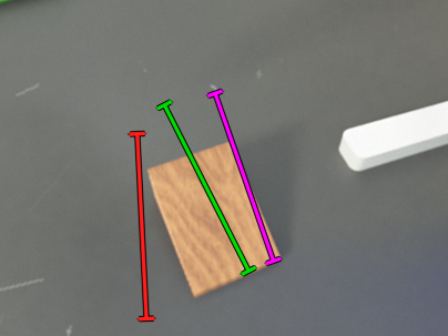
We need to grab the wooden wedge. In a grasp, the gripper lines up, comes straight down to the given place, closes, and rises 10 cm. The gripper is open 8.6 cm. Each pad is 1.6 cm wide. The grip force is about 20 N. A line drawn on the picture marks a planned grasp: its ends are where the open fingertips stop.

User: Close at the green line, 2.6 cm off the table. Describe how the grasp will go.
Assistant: The fingers miss it, and close on air.
